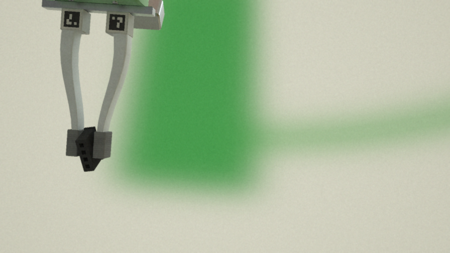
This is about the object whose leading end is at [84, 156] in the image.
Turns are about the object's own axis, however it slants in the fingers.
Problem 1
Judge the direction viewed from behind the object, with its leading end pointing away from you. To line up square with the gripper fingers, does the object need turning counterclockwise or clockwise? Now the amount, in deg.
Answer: 12 degrees counterclockwise
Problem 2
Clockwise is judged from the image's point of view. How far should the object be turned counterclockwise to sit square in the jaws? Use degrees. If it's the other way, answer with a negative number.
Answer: -12
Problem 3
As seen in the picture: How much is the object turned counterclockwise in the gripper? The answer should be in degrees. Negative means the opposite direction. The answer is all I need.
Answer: 12
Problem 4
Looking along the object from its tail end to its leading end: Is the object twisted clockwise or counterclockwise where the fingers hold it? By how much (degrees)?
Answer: 12 degrees clockwise
